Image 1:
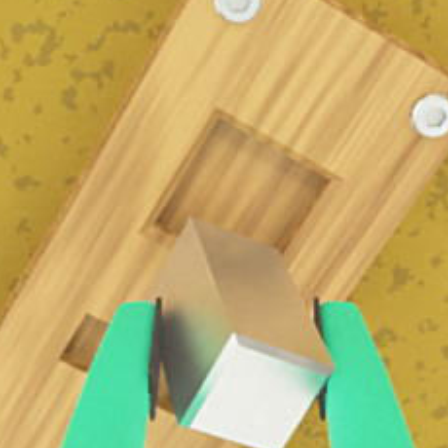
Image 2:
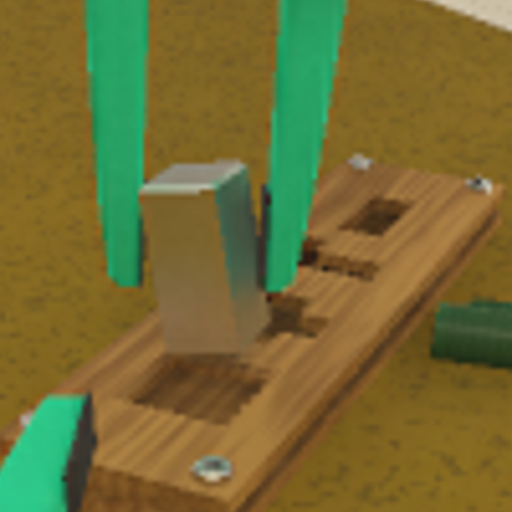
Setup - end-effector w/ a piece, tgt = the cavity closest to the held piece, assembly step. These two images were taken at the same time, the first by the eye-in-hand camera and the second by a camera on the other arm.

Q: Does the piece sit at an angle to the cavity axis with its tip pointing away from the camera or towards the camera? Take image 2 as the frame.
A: towards
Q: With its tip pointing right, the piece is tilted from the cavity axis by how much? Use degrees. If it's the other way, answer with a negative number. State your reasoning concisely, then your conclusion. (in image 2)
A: Tip at (220, 342)
30 mm back along its center line: (194, 187)
If it were straight, that would be at (221, 189)
The difference has a component of 27.2 px left
At about 5.69 px/mm, that's 27.2 / 5.69 = 4.8 mm
Its tail end leans asin(4.8 / 30) = 9° that way, so its tip points right
So: 9
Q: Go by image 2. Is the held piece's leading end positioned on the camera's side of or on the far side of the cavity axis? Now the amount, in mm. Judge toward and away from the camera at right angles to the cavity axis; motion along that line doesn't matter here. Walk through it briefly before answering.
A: Image 2: tip at (220, 342), cavity at (196, 384)
Image 1: tip at (210, 270), cavity at (242, 207)
Let g be the gap along the axis, d the offset away from image 2's camera, and s the offset to the right in image 2
s ≈ 4.2 mm
In image 2 it looks 7.8 mm out along the axis: 0.88 g + 0.48 d = 7.8
In image 1 it looks 8.6 mm out along the axis: 0.37 g + 0.91 d - 0.2 s = 8.6
Solving: g = 4.1 mm, d = 8.7 mm
So: far side, 8.7 mm
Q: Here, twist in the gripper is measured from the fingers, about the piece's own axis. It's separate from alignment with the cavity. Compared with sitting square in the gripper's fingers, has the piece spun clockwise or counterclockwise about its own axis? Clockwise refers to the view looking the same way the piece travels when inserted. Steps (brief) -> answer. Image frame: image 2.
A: Across its tip, its midline runs from (189, 341) to (251, 343)
Square in the fingers, that would run from (185, 348) to (254, 336)
So it's rolled about 29° clockwise
So: clockwise
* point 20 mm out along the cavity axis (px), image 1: (250, 263)
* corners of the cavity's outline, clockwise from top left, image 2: (122, 395), (174, 350), (267, 373), (220, 420)
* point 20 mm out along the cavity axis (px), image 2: (196, 283)
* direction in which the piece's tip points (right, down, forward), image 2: [0.12, 0.91, 0.39]
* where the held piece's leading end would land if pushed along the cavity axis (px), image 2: (219, 361)
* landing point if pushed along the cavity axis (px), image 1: (209, 259)
